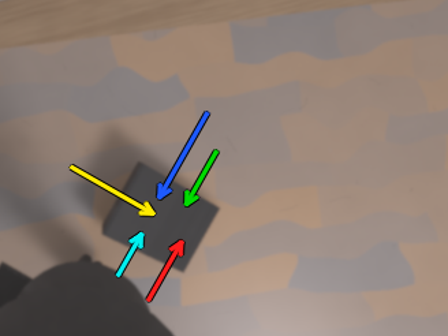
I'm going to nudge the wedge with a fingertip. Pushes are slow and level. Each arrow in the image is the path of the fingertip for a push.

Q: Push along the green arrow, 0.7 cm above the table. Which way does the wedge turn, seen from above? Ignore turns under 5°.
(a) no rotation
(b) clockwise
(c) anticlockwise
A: b
